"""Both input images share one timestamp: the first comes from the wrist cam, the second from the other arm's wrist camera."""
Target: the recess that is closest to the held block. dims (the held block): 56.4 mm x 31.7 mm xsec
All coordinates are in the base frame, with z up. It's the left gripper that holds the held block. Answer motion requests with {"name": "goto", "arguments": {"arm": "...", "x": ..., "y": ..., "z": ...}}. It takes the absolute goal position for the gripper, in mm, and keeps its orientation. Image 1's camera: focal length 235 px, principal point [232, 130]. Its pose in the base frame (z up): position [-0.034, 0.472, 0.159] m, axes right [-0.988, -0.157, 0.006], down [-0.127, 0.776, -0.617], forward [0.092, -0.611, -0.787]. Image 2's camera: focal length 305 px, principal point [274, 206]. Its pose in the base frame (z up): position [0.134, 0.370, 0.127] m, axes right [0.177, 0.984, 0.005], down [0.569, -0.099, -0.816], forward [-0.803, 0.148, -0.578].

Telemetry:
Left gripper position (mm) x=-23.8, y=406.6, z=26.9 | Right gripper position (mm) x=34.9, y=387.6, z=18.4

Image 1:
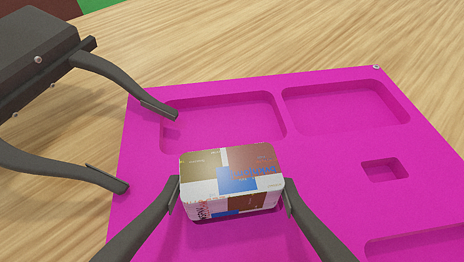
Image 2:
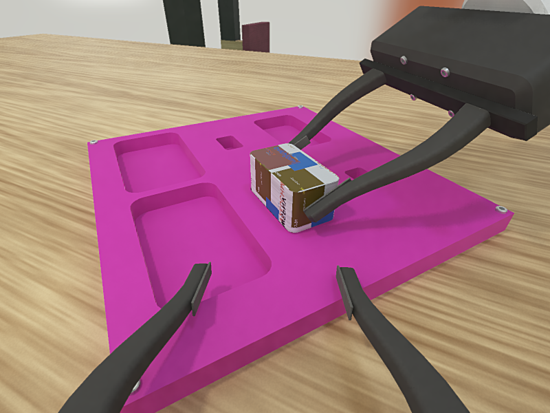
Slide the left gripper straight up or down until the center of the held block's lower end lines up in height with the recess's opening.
{"name": "goto", "arguments": {"arm": "left", "x": -23.8, "y": 406.6, "z": 26.0}}
